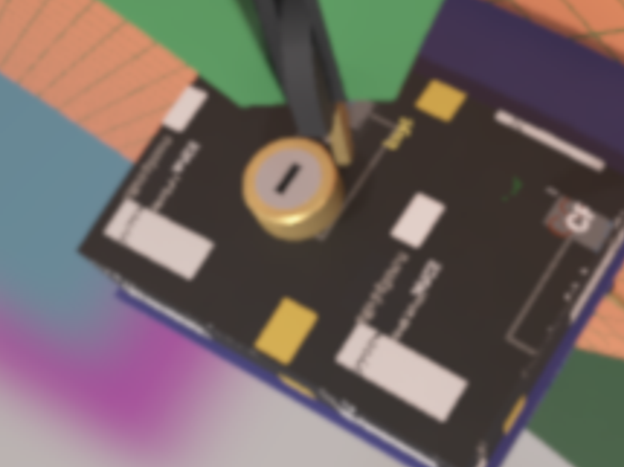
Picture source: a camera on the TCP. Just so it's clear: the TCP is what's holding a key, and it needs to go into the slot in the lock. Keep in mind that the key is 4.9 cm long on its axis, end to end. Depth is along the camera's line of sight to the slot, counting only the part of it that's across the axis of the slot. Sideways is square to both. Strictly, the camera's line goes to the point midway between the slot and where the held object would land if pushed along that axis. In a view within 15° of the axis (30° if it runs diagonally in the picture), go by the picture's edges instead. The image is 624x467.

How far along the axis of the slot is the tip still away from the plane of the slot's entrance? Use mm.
33.9 mm

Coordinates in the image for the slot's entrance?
(288, 178)

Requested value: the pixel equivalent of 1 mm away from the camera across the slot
4.7

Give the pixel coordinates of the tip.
(345, 151)

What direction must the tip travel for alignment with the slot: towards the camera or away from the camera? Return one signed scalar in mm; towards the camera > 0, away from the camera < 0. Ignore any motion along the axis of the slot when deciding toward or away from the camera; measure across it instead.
-19.1

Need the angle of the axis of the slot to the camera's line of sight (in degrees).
29°

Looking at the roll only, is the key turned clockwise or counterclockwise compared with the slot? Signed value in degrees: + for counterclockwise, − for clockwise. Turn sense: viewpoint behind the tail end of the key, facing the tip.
31

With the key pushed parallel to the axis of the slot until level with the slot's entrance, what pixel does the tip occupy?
(380, 238)

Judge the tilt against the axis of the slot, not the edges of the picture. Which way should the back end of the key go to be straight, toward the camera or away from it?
Away from the camera, by 4°.

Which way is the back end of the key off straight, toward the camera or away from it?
Toward the camera, by 4°.

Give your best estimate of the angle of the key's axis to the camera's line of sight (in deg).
25°

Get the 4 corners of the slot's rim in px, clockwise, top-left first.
(293, 161), (302, 166), (282, 195), (273, 191)

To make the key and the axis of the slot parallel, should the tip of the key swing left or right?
Right

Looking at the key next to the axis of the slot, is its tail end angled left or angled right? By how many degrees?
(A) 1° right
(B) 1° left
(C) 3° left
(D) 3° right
D

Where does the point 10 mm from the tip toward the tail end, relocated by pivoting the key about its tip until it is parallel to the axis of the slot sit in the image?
(332, 118)

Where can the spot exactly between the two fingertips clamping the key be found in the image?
(321, 40)

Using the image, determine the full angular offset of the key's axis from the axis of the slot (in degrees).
6°
